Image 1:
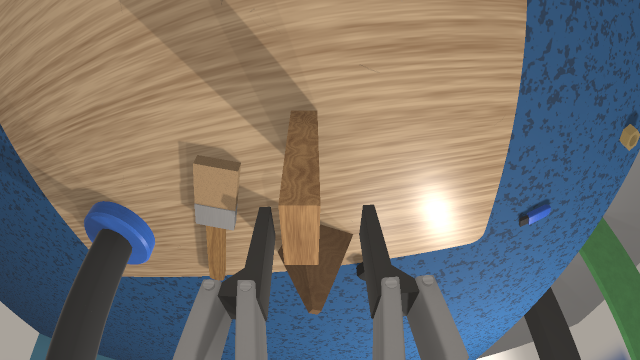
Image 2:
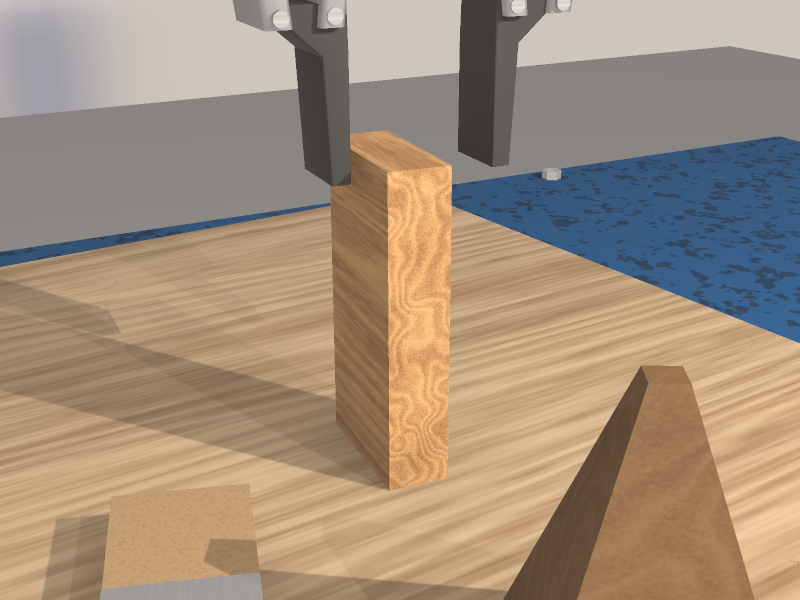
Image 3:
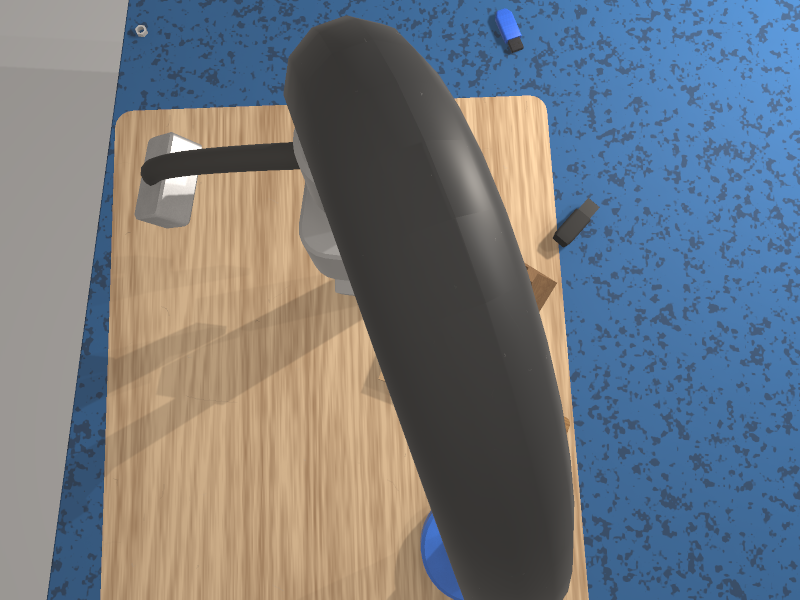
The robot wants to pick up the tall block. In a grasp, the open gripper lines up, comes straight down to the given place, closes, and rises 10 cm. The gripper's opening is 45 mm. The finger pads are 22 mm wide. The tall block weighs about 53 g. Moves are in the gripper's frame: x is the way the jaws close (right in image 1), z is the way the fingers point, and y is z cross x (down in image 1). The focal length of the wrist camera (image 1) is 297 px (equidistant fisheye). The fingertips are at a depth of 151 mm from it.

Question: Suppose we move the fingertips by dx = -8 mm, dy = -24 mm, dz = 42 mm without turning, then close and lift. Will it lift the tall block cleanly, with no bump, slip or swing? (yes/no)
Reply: yes
